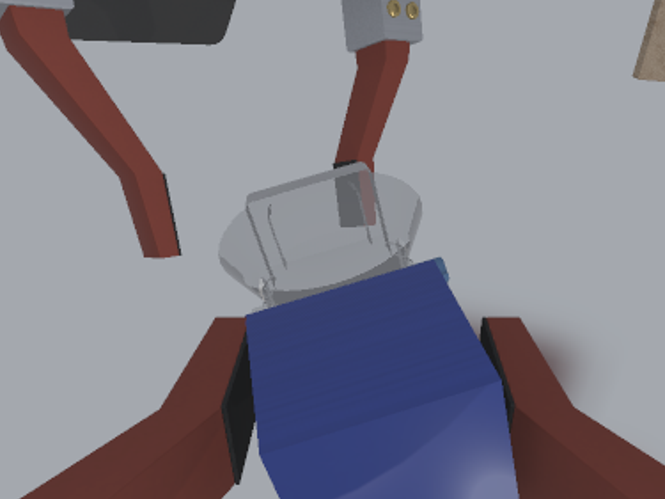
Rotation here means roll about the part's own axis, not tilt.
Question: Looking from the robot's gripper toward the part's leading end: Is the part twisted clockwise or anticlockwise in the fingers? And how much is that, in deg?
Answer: anticlockwise, 14 degrees
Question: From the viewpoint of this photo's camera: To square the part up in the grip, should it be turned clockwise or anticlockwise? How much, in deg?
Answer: clockwise, 14 degrees
